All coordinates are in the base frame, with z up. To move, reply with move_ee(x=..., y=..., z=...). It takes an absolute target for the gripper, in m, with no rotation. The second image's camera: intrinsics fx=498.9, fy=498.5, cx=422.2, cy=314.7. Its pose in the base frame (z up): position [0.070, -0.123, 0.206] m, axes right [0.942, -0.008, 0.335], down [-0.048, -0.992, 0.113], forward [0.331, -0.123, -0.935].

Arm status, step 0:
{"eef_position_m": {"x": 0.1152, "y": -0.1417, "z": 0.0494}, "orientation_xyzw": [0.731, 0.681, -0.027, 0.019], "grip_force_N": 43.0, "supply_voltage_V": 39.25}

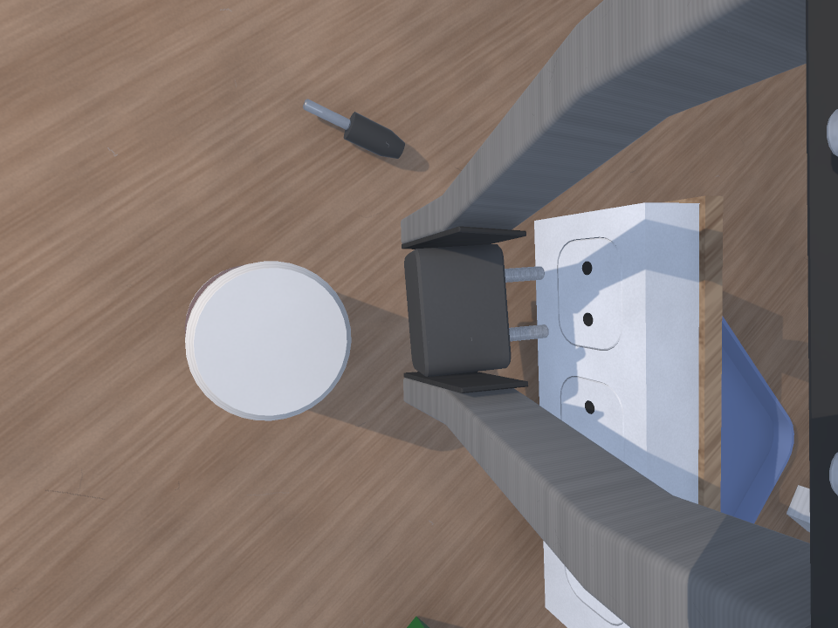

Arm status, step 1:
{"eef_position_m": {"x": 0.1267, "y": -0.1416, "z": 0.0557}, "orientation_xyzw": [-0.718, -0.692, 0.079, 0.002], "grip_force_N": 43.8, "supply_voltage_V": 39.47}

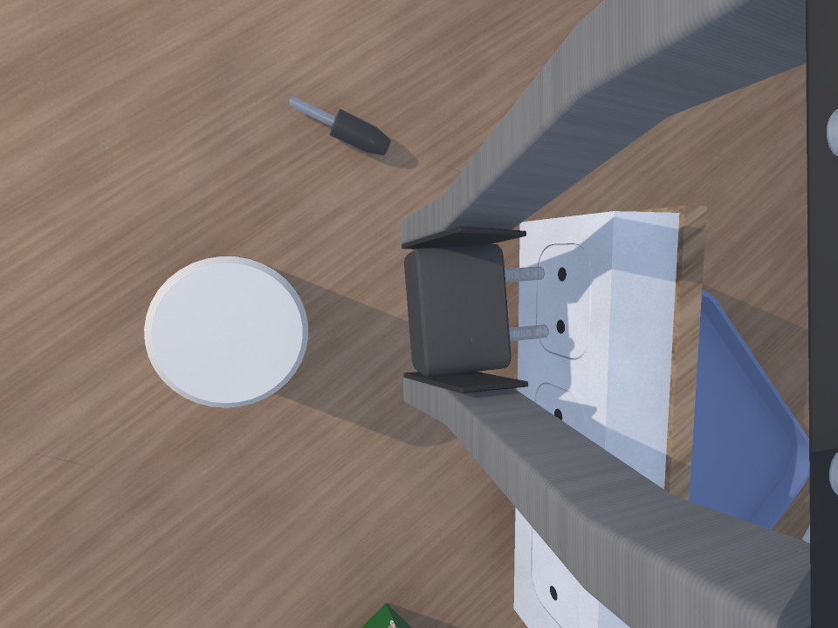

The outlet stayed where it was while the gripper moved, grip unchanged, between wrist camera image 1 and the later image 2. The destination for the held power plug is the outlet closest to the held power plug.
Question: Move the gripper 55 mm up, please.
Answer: move_ee(x=0.1267, y=-0.1416, z=0.1107)
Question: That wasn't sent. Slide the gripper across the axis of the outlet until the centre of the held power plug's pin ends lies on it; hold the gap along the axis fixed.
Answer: move_ee(x=0.1267, y=-0.1429, z=0.0427)
